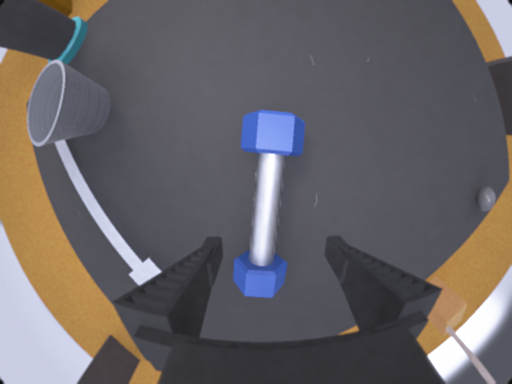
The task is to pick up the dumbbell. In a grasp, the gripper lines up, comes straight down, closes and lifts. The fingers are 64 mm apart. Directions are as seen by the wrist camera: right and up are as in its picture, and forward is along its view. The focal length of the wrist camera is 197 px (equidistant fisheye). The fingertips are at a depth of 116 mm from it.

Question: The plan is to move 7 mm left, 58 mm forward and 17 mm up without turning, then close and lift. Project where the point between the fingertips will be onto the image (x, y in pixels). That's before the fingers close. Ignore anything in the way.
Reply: (261, 211)

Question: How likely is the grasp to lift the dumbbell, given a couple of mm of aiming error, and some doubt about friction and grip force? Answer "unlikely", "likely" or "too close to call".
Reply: too close to call

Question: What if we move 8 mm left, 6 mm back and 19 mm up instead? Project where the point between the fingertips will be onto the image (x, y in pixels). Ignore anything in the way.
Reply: (263, 217)

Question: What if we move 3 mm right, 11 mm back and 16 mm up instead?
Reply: (283, 225)
